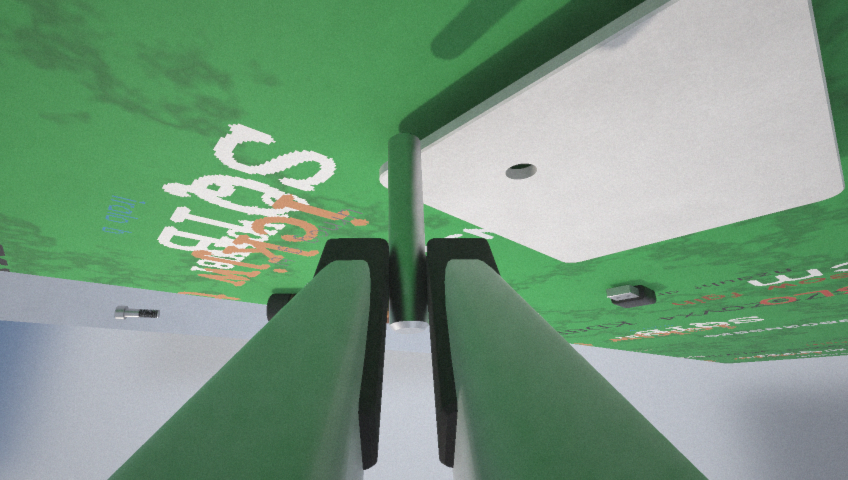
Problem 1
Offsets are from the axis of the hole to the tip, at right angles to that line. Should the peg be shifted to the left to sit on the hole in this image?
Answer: No

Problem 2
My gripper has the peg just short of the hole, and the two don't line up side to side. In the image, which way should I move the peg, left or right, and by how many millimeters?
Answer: Right, 22 mm

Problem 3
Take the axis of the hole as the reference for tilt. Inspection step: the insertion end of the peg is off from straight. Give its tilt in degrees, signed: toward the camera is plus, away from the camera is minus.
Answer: -3°

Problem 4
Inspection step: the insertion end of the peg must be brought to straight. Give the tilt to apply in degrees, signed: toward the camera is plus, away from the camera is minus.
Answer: 3°

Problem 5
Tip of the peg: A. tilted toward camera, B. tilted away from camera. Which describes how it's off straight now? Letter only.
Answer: B

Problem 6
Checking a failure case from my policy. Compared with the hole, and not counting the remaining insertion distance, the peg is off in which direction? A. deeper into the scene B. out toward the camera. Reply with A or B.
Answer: B

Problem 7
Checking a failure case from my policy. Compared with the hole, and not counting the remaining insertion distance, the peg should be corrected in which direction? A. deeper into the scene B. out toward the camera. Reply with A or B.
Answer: A

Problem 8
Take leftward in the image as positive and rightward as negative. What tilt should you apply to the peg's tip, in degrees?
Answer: -2°

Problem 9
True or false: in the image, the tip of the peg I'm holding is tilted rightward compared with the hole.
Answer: False

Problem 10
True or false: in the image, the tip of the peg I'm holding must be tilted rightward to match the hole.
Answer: True
